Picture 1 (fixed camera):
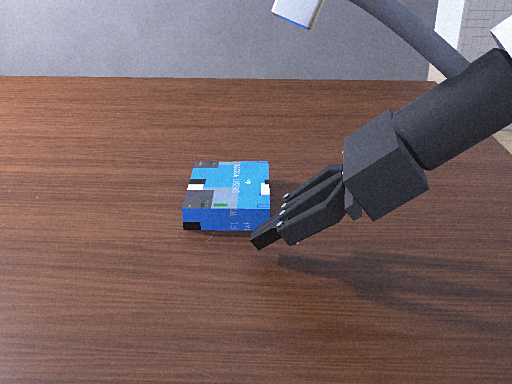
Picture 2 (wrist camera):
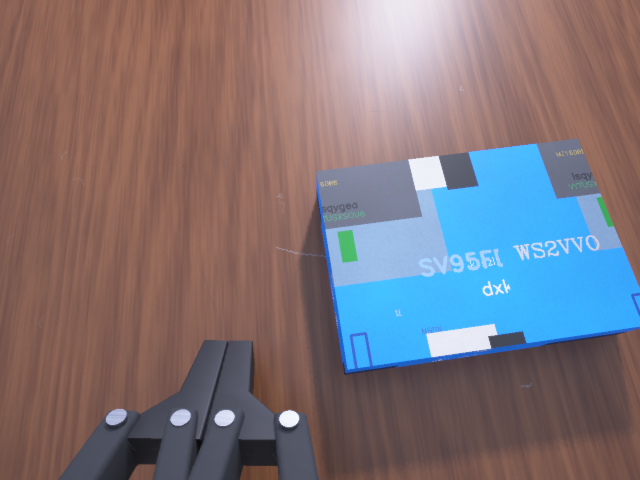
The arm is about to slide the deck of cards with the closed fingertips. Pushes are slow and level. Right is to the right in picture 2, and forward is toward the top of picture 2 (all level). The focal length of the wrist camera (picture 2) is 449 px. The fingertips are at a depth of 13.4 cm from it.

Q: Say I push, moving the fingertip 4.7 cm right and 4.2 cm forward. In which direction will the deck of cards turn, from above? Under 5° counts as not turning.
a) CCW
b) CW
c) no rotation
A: b

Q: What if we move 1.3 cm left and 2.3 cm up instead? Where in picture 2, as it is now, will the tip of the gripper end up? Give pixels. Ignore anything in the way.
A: (159, 341)

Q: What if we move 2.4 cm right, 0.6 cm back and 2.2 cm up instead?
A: (305, 368)

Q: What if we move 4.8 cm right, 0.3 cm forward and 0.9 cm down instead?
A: (385, 345)

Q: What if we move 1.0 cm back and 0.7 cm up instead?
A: (222, 387)

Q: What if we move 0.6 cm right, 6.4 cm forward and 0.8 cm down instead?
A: (263, 176)

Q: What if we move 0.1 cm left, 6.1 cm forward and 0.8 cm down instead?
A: (242, 184)
